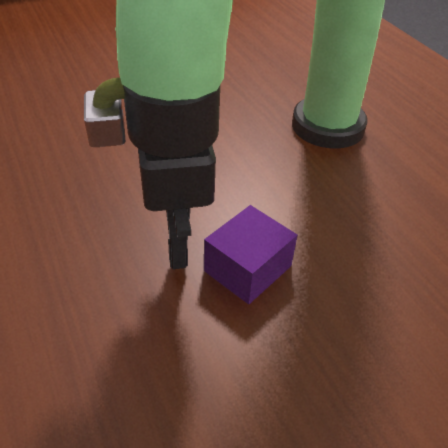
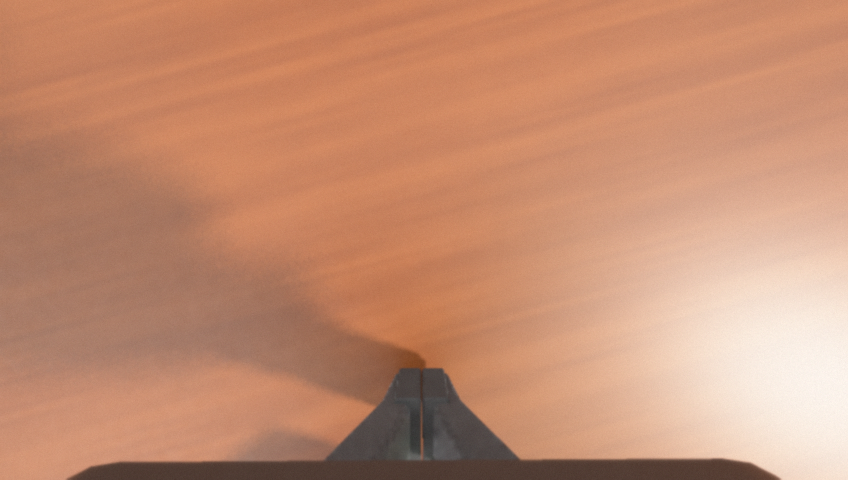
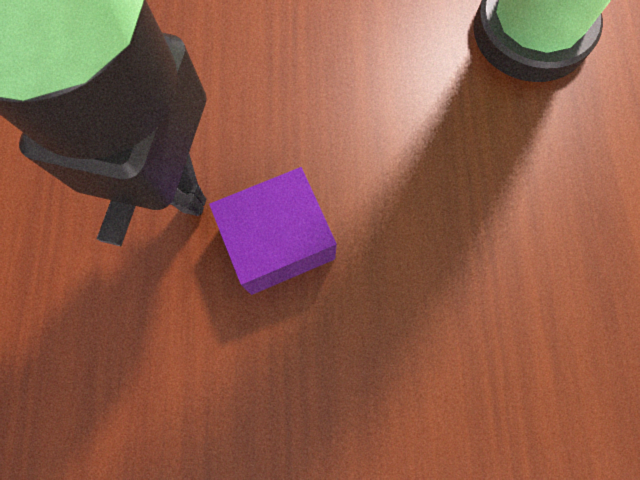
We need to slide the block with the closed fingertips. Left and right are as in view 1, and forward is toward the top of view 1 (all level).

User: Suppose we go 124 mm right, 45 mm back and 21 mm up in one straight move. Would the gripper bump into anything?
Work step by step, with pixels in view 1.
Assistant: Path of the gripper's tip: (178, 262) to (326, 290)
Height above the table: 7 mm to 28 mm
After 16 mm, a finger hits the block at (204, 244).
Answer: Yes
